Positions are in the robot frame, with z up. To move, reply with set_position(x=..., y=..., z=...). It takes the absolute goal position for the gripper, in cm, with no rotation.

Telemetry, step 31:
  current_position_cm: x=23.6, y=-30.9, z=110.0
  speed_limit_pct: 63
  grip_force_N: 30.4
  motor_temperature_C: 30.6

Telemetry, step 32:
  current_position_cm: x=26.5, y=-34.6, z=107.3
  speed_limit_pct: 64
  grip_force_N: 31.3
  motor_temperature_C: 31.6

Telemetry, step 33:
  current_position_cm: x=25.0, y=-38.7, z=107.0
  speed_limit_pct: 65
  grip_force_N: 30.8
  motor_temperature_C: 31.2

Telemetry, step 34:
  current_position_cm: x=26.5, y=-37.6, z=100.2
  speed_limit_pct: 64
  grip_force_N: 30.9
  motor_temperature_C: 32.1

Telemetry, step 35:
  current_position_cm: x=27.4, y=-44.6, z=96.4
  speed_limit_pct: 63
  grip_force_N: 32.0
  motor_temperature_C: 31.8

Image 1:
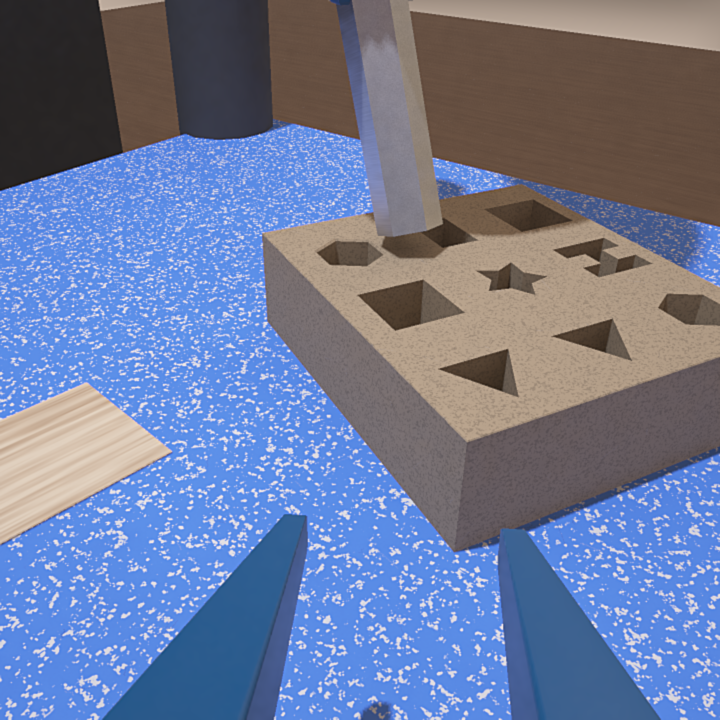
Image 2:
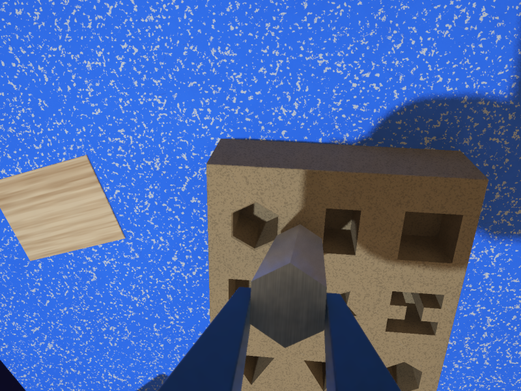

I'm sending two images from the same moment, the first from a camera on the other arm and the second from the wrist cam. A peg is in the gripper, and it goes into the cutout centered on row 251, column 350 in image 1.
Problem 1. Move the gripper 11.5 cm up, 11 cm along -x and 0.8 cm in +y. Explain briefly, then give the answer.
Now at x=27.4, y=-44.6, z=96.4
Move by x=-11.0, y=0.8, z=11.5
x: 27.4 - 11.0 = 16.4
y: -44.6 + 0.8 = -43.8
z: 96.4 + 11.5 = 107.9
Final answer: set_position(x=16.4, y=-43.8, z=107.9)

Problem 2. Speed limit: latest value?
63%

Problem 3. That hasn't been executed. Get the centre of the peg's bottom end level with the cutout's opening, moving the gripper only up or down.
set_position(x=27.4, y=-44.6, z=95.5)

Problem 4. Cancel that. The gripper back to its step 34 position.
set_position(x=26.5, y=-37.6, z=100.2)
